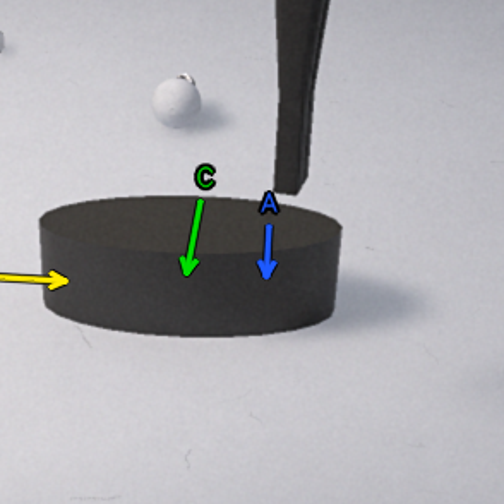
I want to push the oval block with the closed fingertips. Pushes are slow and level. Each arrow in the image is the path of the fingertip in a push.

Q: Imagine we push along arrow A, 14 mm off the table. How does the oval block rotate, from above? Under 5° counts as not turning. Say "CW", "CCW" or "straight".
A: CW

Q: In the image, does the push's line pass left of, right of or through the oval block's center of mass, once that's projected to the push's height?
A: Right of it

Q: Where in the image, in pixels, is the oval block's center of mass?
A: (187, 264)
